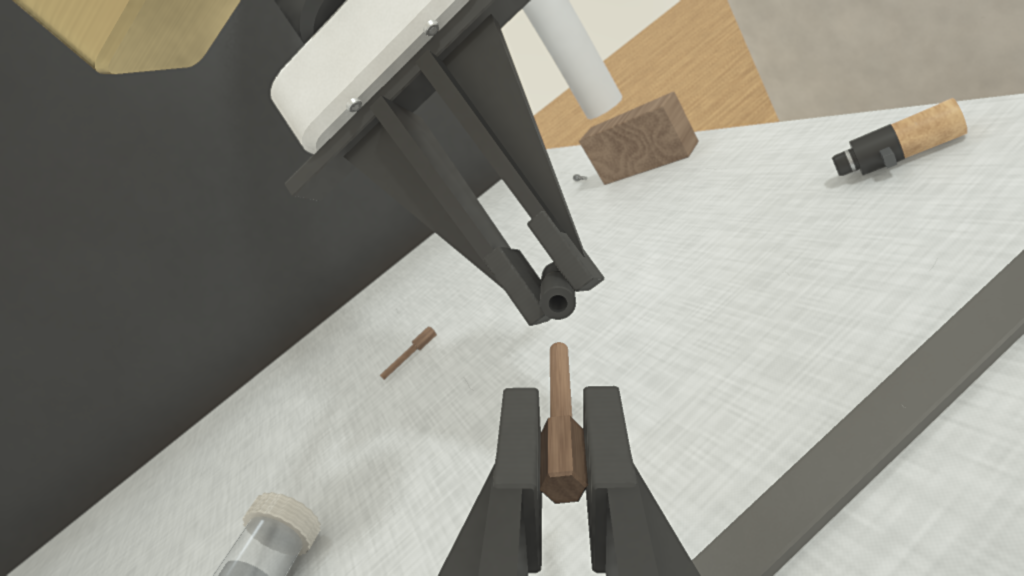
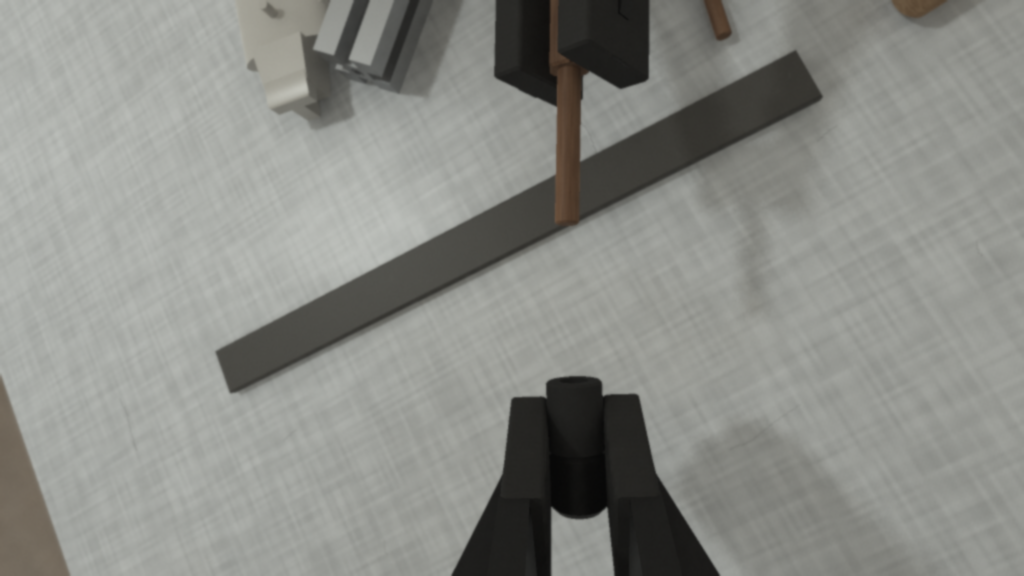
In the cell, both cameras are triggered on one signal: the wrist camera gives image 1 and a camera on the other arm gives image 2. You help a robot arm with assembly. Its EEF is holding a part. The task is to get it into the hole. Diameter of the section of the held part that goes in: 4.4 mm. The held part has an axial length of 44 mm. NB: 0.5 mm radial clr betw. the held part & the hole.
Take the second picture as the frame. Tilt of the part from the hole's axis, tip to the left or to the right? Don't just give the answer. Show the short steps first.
Tip at [567, 224]
20 mm back along its center line: [568, 115]
If it were straight, that would be at [562, 112]
The difference has a component of 6.6 px to the right
At about 5.56 px/mm, that's 6.6 / 5.56 = 1.2 mm
Its back end leans asin(1.2 / 20) = 3° that way, so its tip points to the left
Answer: left
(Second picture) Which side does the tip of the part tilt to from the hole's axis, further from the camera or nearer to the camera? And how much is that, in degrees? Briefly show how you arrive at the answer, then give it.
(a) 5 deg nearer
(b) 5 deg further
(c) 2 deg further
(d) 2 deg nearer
Tip at [567, 224]
20 mm back along its center line: [568, 115]
If it were straight, that would be at [562, 112]
The difference has a component of 2.7 px further from the camera
At about 1.54 px/mm, that's 2.7 / 1.54 = 1.8 mm
Its back end leans asin(1.8 / 20) = 5° that way, so its tip points nearer to the camera
Answer: a
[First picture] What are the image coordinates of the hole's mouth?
[557, 303]
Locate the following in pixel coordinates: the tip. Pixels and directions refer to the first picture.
[558, 349]
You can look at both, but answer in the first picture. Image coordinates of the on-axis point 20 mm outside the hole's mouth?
[558, 333]
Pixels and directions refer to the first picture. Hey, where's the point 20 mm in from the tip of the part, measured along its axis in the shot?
[560, 402]
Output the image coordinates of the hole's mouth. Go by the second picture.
[573, 380]
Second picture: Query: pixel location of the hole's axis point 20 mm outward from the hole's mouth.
[568, 270]
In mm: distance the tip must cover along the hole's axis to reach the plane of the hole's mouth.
28.4 mm
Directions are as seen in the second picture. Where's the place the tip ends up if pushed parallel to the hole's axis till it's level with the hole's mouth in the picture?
[573, 380]
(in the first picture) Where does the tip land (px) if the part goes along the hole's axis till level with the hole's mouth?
[557, 303]
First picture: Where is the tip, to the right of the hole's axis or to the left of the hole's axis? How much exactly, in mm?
0.0 mm
